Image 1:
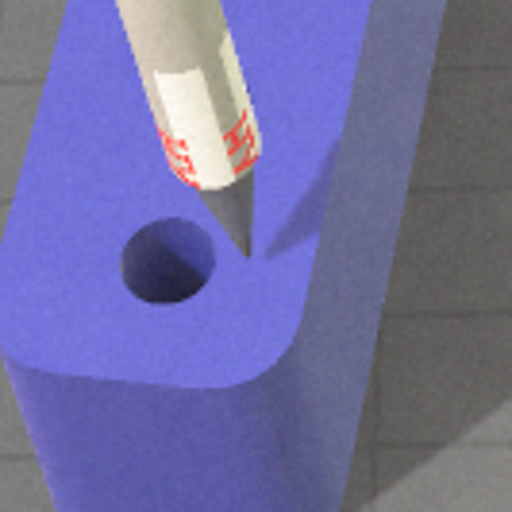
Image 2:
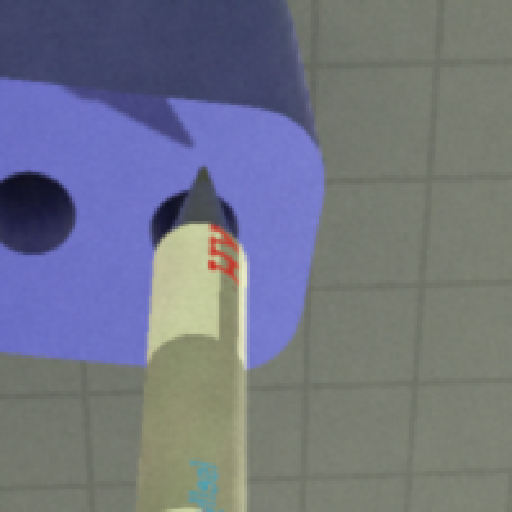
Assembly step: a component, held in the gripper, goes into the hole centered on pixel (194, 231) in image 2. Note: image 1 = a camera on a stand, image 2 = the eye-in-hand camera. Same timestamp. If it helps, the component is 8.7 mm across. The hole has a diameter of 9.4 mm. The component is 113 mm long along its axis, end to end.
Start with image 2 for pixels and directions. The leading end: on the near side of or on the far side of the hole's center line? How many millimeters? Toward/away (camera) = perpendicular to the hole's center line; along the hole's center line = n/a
8.1 mm to the near side
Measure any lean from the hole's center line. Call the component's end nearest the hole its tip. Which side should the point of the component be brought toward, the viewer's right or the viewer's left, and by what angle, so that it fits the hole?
The viewer's left, 4°
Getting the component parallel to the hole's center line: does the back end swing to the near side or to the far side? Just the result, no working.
Near side
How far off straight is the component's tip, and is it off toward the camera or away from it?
3°, toward the camera
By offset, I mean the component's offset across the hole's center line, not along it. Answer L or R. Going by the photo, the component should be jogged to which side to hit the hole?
L
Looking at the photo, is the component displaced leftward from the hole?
No
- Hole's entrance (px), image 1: (168, 261)
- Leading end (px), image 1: (247, 253)
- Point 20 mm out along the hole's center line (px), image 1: (138, 156)
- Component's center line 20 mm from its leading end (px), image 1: (210, 136)
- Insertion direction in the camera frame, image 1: [0.03, 0.65, 0.76]
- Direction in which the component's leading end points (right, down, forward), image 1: [0.08, 0.70, 0.71]
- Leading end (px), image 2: (203, 170)
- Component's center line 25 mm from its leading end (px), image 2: (198, 305)
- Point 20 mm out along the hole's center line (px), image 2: (203, 328)
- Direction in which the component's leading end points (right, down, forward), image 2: [0.00, -0.69, 0.72]
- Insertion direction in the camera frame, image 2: [-0.07, -0.65, 0.75]
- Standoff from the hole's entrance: 2.8 mm
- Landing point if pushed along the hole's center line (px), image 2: (202, 157)
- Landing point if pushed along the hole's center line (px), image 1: (251, 267)
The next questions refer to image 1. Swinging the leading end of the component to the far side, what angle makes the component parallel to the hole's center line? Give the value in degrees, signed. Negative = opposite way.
5
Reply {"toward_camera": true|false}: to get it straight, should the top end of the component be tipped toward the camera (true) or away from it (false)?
{"toward_camera": true}
